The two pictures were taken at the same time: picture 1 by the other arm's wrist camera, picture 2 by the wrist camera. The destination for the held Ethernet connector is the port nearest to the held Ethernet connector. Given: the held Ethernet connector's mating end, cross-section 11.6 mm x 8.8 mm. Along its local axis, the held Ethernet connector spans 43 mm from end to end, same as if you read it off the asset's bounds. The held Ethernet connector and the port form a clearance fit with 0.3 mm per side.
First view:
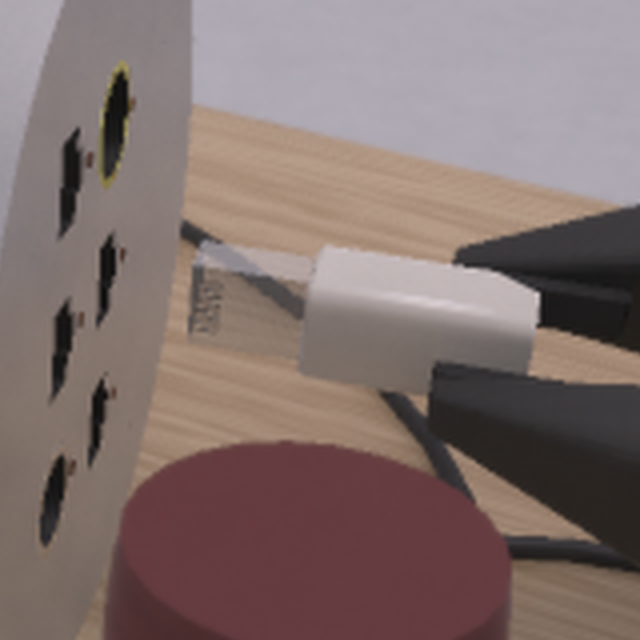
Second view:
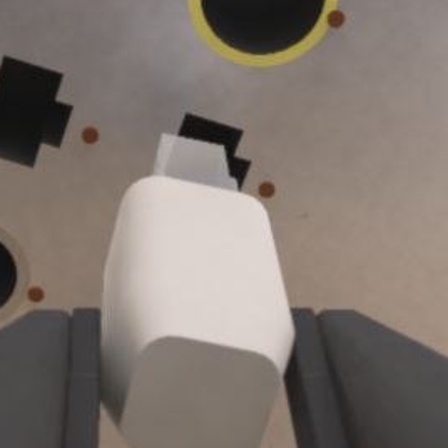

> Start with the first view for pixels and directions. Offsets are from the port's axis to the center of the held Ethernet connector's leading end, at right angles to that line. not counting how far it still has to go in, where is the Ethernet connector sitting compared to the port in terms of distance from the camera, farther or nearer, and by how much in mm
nearer, 3.8 mm
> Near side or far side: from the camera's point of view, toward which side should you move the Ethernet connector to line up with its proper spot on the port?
Far side
